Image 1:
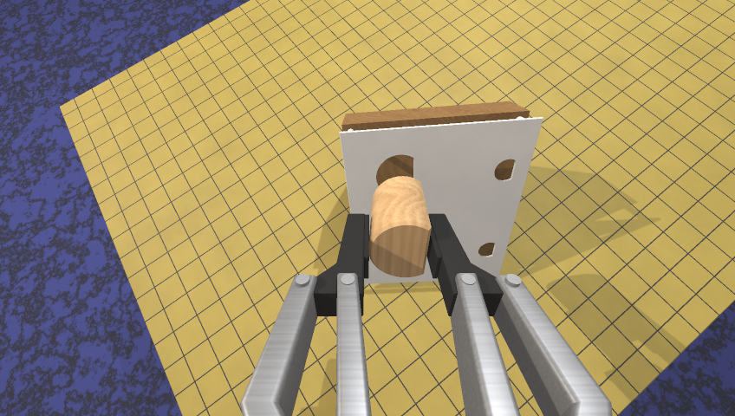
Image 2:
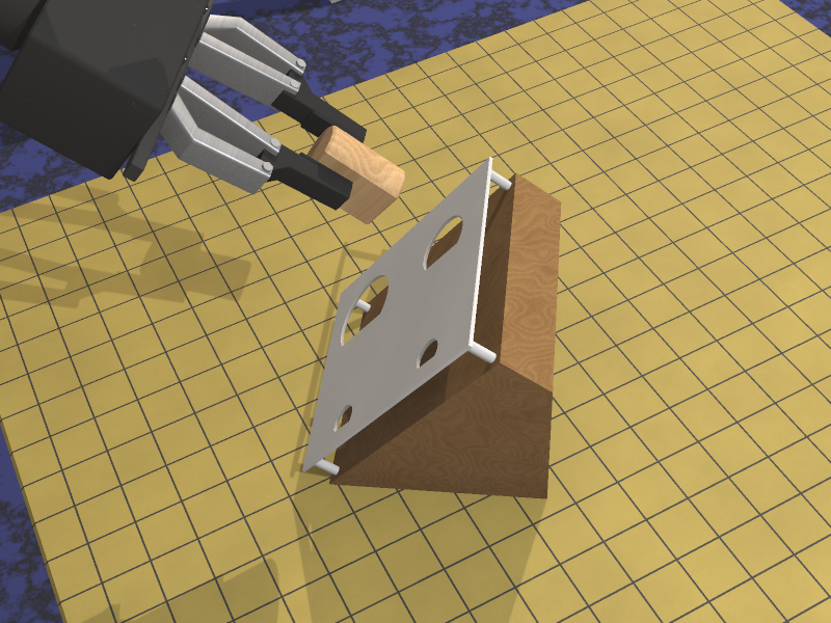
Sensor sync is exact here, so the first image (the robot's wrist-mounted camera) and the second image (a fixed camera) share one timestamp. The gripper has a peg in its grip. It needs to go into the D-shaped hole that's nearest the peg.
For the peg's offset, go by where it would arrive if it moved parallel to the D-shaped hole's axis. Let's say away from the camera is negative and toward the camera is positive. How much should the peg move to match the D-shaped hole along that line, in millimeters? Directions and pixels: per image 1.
-4.2 mm

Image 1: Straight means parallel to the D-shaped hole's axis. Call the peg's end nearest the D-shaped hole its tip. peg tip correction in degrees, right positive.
-2

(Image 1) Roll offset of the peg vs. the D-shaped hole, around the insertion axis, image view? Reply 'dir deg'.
cw 4

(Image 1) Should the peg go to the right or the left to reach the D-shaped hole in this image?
The right

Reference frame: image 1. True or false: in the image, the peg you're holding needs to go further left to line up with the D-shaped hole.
False

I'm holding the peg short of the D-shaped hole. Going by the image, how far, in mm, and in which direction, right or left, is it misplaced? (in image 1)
1.8 mm, left
